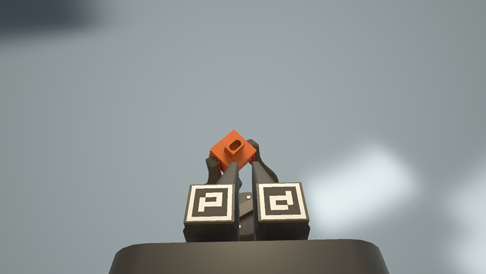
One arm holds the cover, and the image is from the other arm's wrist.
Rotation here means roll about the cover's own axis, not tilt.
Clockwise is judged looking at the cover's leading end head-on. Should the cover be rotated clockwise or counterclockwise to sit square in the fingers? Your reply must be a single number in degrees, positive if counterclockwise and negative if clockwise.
-16
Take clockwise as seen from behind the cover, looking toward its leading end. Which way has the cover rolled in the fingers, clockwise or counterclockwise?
Clockwise
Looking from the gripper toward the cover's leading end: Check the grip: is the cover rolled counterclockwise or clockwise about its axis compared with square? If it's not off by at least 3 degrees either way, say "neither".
Clockwise
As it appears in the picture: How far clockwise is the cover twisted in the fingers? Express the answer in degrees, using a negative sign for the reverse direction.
-16
